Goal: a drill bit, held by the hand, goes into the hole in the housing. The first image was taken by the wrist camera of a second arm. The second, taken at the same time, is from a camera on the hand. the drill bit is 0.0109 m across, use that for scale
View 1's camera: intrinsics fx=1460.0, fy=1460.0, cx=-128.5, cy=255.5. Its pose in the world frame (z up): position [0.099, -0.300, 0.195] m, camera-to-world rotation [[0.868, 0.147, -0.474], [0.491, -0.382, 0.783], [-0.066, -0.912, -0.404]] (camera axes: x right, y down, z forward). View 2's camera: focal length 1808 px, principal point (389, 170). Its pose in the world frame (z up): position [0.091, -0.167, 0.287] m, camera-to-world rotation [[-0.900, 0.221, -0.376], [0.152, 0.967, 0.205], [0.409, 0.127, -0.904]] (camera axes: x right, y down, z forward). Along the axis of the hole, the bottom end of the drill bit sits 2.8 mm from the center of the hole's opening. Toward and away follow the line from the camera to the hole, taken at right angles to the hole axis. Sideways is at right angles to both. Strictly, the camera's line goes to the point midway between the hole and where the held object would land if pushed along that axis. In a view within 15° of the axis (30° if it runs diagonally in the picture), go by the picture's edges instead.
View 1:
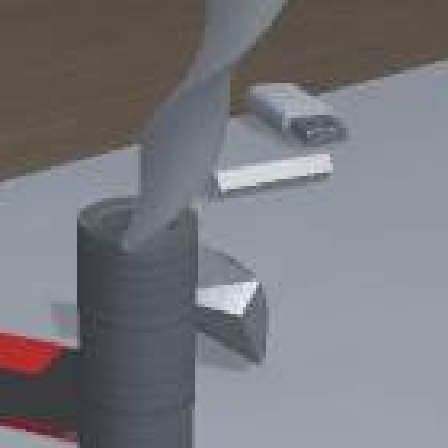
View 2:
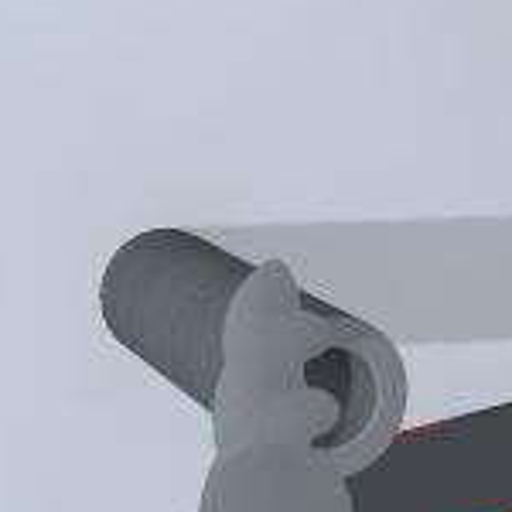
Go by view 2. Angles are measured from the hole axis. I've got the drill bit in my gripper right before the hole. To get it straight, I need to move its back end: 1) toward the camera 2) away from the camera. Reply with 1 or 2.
2
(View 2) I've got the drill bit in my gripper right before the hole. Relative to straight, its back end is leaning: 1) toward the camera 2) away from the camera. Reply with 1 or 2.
1
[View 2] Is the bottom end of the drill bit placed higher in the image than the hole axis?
Yes
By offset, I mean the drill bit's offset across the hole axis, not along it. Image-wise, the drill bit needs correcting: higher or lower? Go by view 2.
Lower
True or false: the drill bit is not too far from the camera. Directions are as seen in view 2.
True
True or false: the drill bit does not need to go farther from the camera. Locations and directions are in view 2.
False
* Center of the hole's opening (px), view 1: (137, 218)
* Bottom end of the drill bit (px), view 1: (142, 237)
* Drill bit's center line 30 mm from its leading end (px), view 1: (216, 59)
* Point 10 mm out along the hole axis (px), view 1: (137, 157)
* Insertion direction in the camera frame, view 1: [0.07, 0.91, 0.40]
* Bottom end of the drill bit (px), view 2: (277, 307)
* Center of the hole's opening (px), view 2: (331, 399)
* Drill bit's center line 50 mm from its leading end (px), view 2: (276, 448)
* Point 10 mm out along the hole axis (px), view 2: (367, 422)
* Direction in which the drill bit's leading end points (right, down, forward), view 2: [-0.06, -0.15, 0.99]
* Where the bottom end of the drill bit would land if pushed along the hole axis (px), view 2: (268, 302)
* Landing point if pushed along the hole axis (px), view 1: (142, 255)
